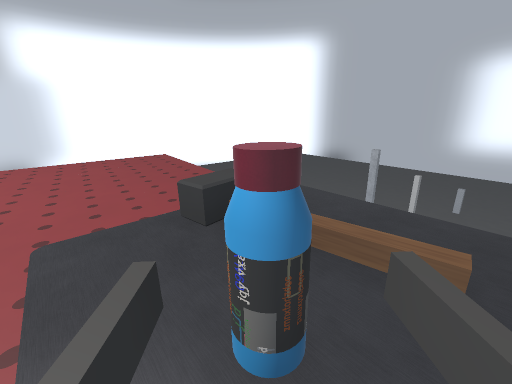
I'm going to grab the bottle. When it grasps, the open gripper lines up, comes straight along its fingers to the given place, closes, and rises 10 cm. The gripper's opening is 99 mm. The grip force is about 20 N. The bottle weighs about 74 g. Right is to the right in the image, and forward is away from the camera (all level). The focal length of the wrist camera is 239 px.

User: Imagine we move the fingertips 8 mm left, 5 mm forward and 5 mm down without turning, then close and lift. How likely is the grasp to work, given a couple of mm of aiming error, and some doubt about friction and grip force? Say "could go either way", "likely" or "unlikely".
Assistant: could go either way

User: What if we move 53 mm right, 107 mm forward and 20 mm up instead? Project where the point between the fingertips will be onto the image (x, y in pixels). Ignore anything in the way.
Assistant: (328, 174)

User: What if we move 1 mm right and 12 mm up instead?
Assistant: (276, 254)
